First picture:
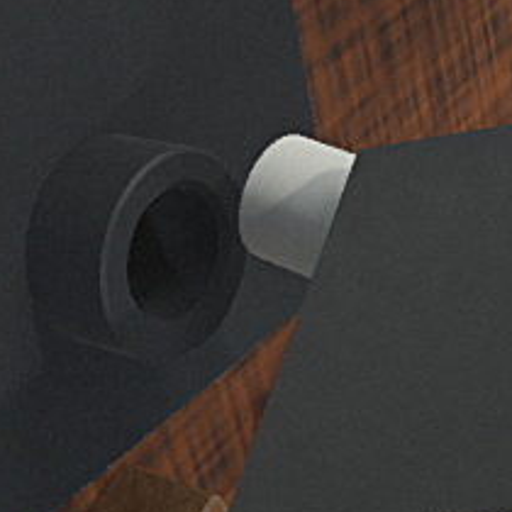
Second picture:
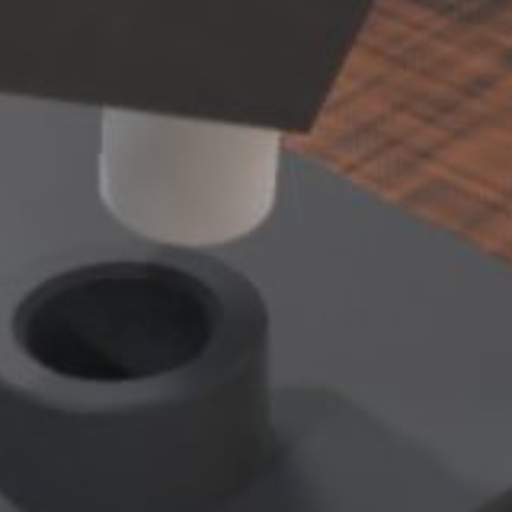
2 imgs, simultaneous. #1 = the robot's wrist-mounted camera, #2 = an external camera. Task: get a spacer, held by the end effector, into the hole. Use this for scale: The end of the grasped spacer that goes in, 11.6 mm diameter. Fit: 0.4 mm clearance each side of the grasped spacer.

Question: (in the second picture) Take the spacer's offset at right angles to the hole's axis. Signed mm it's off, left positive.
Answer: -5.2 mm
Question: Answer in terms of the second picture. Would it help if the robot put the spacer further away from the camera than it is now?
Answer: No
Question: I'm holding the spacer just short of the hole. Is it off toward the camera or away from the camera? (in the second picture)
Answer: It's off away from the camera.
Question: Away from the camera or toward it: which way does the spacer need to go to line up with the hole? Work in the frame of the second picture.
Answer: toward
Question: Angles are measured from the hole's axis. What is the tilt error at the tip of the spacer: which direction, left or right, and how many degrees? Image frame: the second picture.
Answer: Left, 6°
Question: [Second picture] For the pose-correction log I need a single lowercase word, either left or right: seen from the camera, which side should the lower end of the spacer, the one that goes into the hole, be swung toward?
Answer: right
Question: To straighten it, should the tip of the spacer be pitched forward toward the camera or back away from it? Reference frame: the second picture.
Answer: The tip should be pitched forward toward the camera.
